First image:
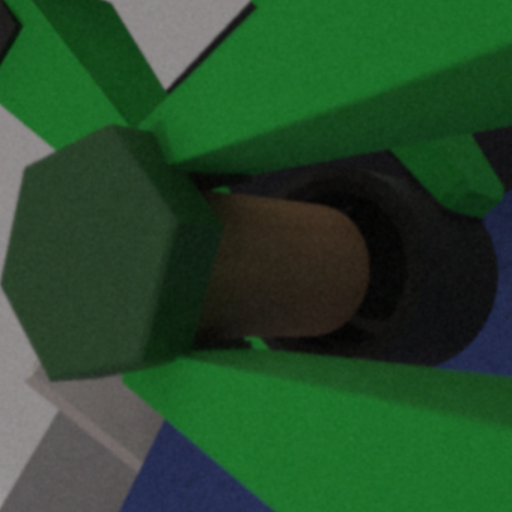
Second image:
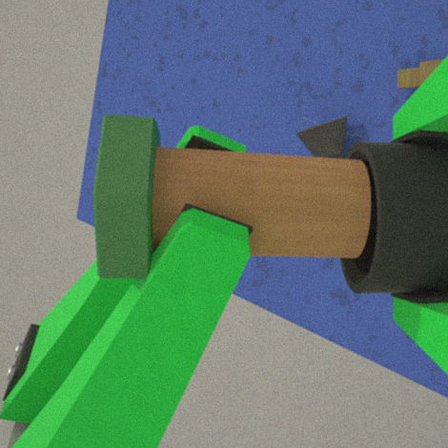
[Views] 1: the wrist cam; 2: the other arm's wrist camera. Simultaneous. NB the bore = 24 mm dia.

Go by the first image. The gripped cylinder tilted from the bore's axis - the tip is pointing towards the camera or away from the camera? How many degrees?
1.1° towards
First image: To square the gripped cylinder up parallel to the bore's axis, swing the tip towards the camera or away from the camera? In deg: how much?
1.1° away
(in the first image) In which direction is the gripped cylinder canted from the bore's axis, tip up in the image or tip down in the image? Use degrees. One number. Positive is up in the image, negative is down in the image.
1.5
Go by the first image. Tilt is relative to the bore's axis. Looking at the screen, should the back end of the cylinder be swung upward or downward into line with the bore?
upward
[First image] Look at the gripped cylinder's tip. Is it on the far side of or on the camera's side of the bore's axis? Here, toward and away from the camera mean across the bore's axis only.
Far side
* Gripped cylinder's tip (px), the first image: (309, 270)
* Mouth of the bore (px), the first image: (324, 270)
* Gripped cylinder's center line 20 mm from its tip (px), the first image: (224, 265)
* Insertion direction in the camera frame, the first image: [0.76, 0.04, 0.65]
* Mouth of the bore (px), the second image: (355, 217)
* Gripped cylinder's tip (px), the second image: (355, 209)
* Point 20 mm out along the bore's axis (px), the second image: (259, 217)
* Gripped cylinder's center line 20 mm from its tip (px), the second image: (257, 204)
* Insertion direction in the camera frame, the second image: [0.96, 0.00, 0.26]
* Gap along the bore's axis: 0 mm
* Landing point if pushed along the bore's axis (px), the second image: (357, 209)
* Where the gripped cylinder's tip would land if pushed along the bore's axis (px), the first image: (311, 270)
